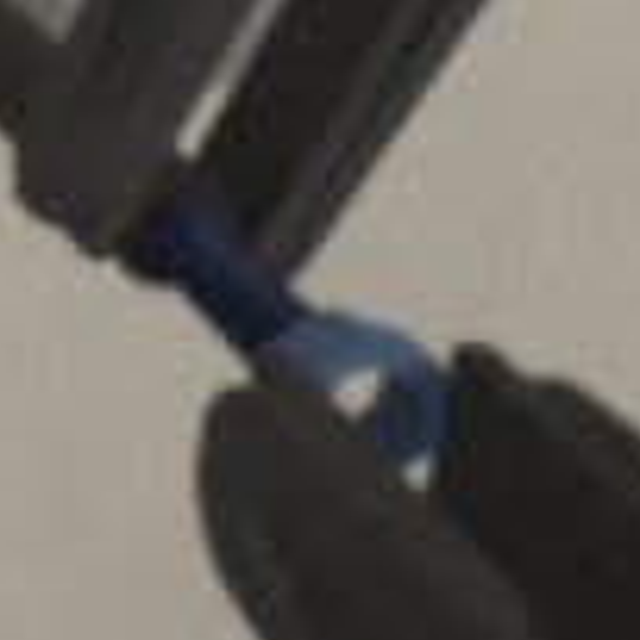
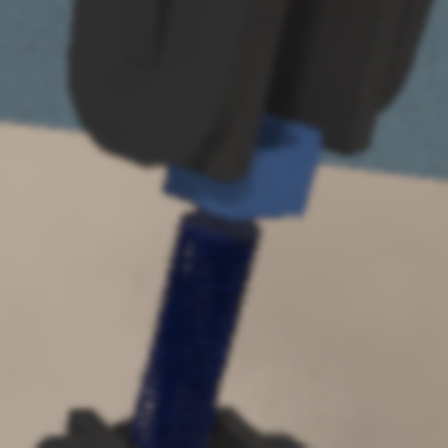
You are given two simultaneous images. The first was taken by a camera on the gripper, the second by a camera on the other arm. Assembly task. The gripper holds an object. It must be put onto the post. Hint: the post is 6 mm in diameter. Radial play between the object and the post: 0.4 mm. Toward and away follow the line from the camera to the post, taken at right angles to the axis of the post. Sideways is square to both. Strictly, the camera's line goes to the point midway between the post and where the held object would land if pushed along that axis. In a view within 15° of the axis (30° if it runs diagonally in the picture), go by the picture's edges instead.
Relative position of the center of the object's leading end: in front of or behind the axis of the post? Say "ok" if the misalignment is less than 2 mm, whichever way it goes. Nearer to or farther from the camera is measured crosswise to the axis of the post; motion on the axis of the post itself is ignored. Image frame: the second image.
ok
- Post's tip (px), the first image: [308, 365]
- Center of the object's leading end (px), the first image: [327, 379]
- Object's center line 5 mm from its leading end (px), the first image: [366, 417]
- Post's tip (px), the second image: [221, 222]
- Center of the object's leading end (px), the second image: [231, 194]
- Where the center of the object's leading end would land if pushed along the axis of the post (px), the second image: [224, 223]
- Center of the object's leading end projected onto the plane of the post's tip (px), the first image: [309, 360]
